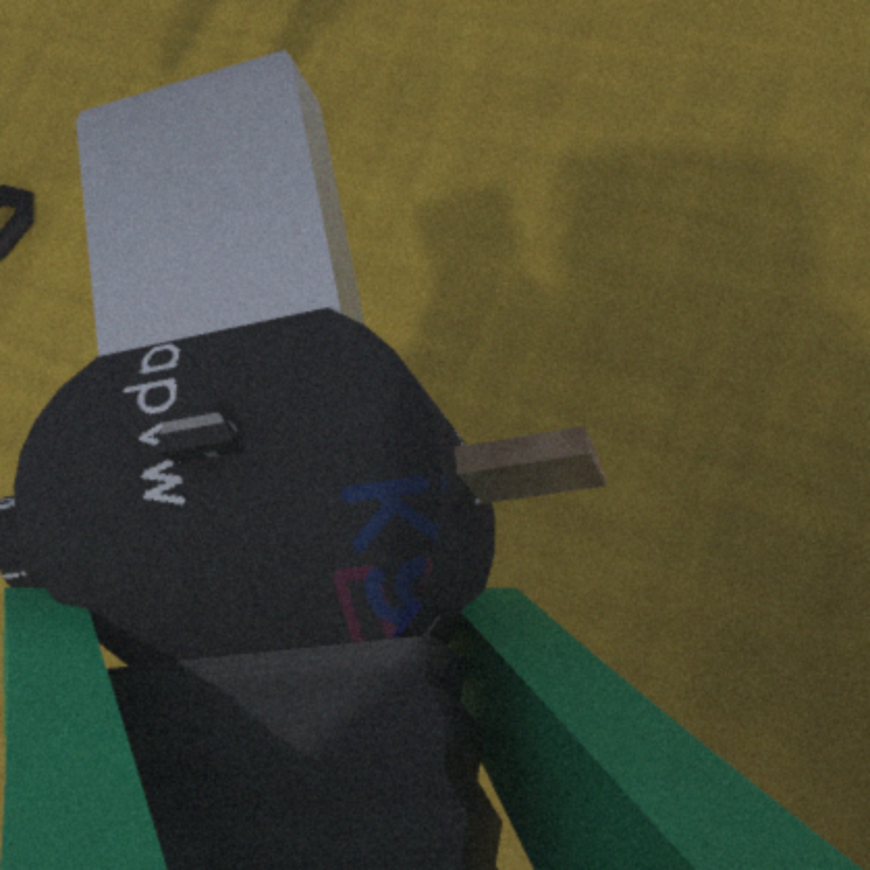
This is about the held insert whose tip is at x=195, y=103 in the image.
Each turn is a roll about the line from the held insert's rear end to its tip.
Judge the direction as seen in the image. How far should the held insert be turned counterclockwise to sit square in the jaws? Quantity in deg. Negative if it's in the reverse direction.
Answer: -30.7

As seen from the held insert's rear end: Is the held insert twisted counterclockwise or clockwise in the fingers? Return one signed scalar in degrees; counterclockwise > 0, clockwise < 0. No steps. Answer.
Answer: 30.7

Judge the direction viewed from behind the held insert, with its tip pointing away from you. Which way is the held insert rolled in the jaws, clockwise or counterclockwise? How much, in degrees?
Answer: counterclockwise, 30.7 degrees
